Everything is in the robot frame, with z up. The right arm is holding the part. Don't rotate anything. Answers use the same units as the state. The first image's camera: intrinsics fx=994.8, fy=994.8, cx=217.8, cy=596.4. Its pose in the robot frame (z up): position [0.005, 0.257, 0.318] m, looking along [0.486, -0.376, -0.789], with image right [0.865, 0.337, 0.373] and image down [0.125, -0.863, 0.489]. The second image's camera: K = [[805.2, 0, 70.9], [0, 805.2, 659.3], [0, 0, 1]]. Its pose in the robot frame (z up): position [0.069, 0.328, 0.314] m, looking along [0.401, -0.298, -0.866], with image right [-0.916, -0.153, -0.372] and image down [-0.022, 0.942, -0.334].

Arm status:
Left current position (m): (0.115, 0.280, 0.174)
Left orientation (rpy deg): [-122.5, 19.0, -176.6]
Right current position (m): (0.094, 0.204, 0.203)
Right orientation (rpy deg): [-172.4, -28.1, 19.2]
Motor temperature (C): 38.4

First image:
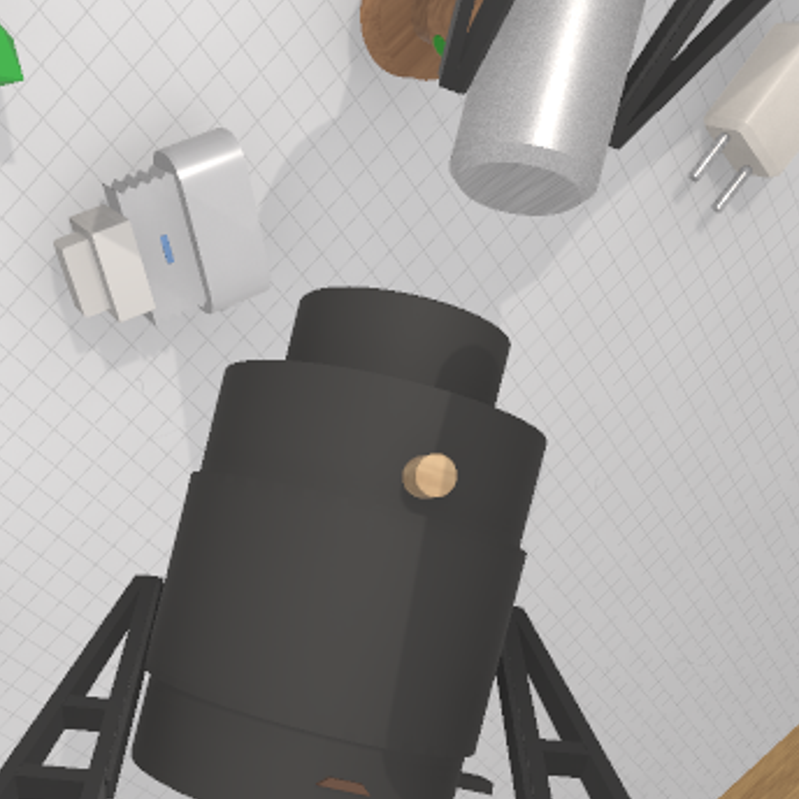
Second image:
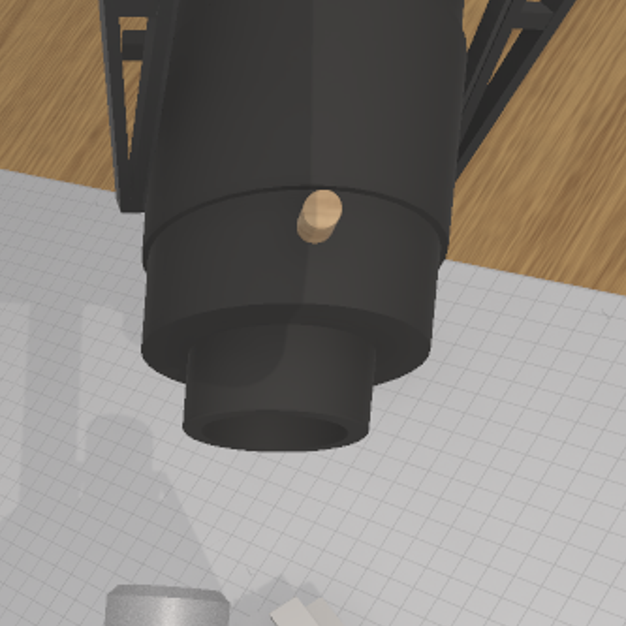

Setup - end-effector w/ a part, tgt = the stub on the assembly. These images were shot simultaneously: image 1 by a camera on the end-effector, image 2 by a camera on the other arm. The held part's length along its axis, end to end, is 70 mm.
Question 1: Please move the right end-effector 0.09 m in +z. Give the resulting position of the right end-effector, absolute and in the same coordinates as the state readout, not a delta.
(0.094, 0.204, 0.293)
